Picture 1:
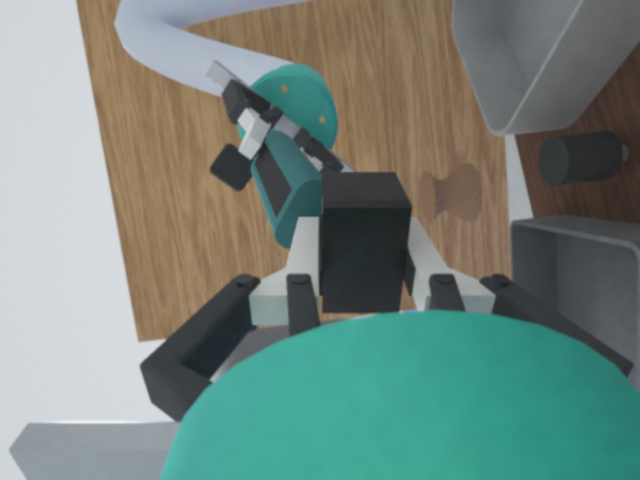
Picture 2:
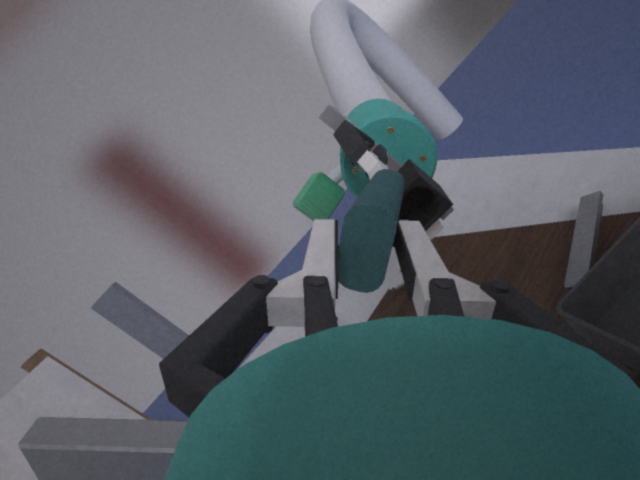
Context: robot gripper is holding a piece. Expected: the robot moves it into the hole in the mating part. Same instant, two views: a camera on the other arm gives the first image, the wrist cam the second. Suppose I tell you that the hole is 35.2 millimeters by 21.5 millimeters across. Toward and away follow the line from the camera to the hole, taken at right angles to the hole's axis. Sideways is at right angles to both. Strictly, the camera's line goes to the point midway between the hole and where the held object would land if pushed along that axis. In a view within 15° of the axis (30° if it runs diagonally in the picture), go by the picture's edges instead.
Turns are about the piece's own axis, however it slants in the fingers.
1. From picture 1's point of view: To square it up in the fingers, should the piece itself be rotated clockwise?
yes
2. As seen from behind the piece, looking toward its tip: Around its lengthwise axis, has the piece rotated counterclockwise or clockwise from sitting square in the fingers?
clockwise
